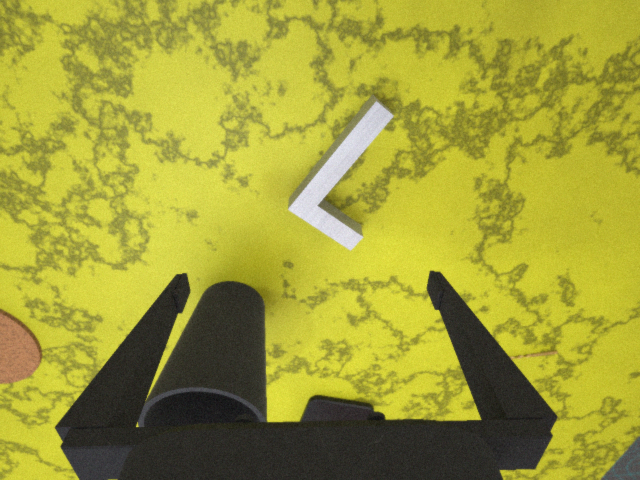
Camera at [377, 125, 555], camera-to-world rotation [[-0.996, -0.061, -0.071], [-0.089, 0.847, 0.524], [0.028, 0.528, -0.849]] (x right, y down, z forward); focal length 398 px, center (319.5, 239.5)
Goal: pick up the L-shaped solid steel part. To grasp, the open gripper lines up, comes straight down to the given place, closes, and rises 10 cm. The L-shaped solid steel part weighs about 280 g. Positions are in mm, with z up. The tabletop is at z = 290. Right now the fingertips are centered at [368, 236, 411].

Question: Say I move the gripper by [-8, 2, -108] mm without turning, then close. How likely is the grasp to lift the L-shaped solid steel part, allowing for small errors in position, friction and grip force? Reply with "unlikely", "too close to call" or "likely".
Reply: likely

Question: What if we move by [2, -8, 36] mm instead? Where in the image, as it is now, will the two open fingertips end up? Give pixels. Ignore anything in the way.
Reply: [156, 325] and [452, 321]

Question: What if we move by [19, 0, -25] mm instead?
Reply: [163, 249] and [379, 247]

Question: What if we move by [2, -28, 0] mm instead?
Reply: [178, 228] and [439, 226]

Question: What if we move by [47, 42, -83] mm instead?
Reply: [154, 250] and [314, 249]
